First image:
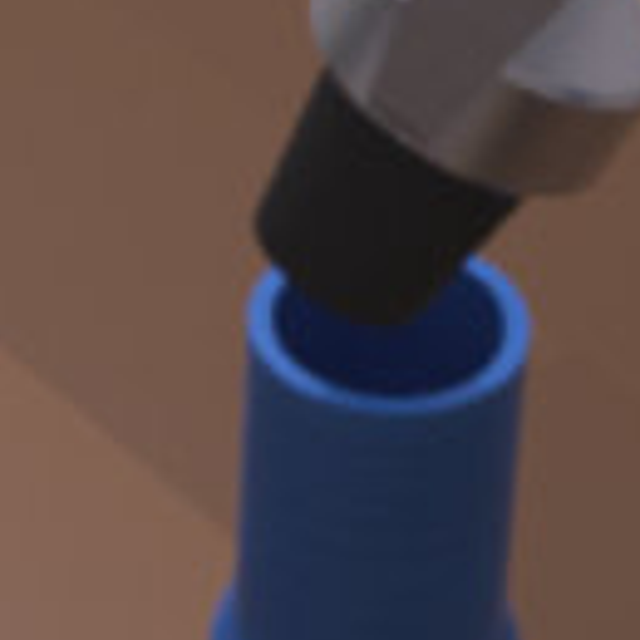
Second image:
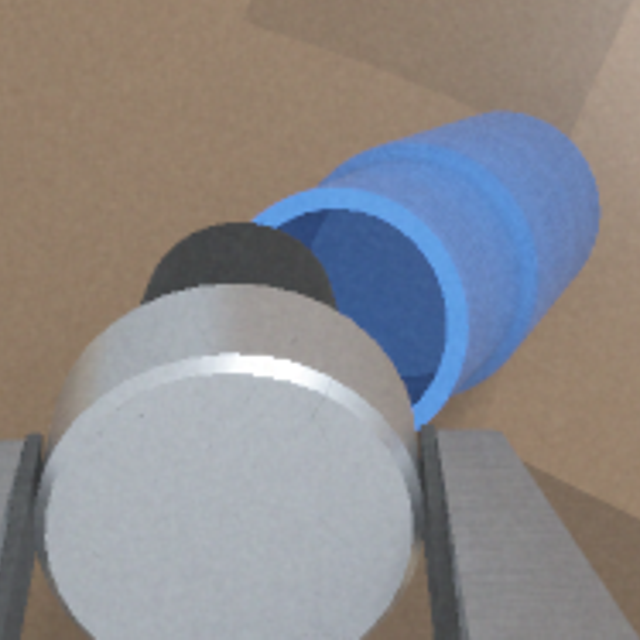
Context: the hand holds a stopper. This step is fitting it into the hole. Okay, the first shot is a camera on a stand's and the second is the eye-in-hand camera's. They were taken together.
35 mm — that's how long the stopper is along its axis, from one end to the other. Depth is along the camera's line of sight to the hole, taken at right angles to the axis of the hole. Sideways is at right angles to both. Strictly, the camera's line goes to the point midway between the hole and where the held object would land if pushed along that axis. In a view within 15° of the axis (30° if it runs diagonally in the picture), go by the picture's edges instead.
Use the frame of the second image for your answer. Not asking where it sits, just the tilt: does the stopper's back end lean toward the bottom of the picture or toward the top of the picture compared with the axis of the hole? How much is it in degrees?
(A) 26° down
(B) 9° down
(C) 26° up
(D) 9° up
A
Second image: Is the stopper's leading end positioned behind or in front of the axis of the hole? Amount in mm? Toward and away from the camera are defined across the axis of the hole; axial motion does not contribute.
Behind, 4.6 mm
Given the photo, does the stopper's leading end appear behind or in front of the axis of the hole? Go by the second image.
Behind
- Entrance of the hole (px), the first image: (388,321)
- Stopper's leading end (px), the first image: (338,259)
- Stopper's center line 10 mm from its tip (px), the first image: (390,183)
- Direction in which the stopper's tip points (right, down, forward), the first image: [-0.44, 0.75, 0.50]
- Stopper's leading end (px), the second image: (239,306)
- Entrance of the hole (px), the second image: (337,321)
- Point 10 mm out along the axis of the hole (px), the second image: (315,336)
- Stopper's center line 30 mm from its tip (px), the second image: (231,494)
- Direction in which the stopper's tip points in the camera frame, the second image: [-0.05, -0.29, 0.96]
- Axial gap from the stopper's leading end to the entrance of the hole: 11.9 mm
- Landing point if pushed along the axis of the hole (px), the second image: (269,290)
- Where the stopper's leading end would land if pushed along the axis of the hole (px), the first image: (332,356)
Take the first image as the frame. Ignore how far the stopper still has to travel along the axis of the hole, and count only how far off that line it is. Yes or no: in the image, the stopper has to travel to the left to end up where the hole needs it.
No
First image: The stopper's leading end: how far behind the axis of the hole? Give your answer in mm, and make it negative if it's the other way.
-5.8
